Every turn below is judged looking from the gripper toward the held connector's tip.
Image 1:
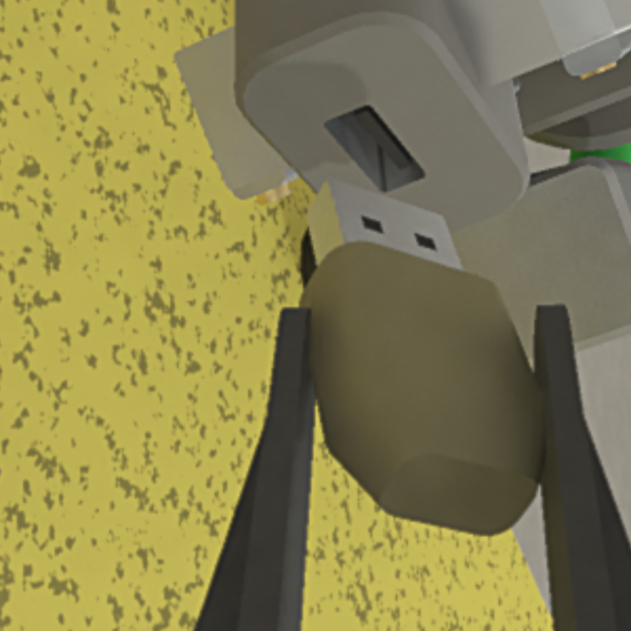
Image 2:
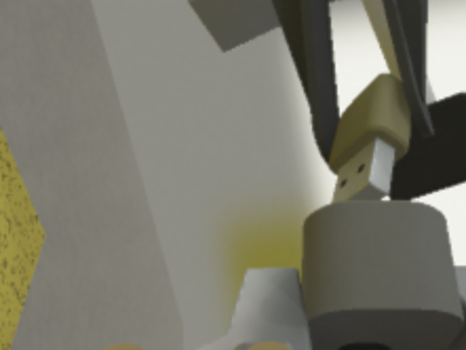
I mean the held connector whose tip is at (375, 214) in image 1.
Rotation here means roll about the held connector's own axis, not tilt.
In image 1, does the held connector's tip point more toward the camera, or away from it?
away

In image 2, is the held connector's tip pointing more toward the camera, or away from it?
toward

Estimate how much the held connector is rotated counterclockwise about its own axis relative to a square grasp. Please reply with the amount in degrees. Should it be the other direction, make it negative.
-29.7
